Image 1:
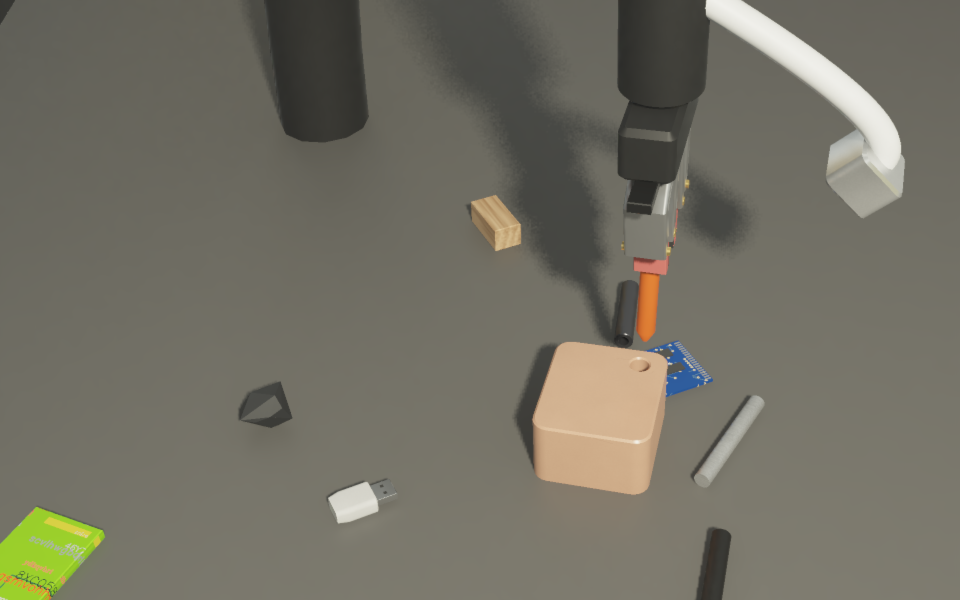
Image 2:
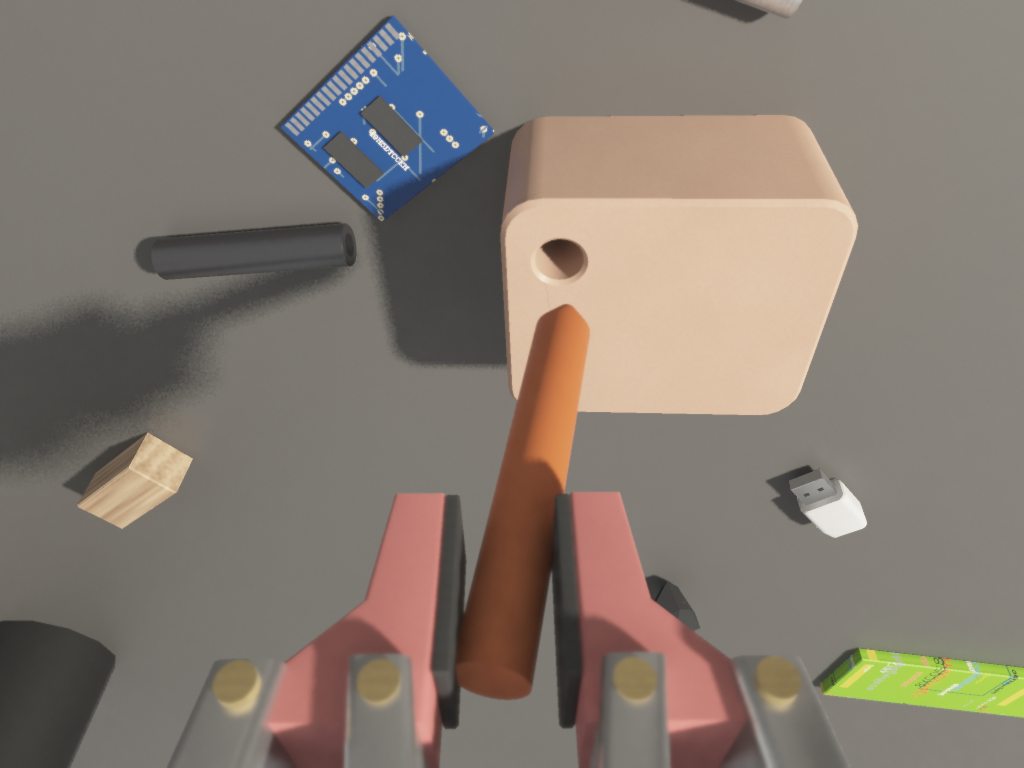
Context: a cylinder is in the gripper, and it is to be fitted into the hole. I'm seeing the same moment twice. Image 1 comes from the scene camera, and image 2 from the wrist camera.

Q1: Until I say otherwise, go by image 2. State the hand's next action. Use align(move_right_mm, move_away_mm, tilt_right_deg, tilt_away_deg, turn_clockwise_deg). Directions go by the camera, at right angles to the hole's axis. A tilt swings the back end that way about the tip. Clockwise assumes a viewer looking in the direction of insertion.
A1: align(-1.7, 2.4, 7, 0, 0)
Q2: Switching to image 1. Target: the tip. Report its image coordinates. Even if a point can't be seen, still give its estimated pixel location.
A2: (644, 339)
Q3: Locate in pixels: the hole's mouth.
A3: (639, 364)
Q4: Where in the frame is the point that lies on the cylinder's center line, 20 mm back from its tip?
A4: (647, 308)
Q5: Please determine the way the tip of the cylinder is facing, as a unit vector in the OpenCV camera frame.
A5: [0.01, 0.86, 0.51]
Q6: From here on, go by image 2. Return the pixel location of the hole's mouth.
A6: (559, 262)
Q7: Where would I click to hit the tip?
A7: (567, 310)
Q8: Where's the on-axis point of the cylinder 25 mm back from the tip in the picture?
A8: (548, 402)
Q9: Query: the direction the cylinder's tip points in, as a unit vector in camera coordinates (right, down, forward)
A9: [0.18, -0.69, 0.70]
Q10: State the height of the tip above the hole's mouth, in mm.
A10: 19.3
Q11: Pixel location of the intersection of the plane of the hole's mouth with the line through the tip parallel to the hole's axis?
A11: (567, 253)
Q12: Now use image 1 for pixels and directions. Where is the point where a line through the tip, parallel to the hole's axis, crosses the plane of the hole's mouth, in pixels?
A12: (643, 366)
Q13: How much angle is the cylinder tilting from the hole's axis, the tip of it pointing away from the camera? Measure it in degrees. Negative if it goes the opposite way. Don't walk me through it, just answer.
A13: -7
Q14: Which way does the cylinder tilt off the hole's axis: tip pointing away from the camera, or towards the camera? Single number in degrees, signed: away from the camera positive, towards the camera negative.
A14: -7
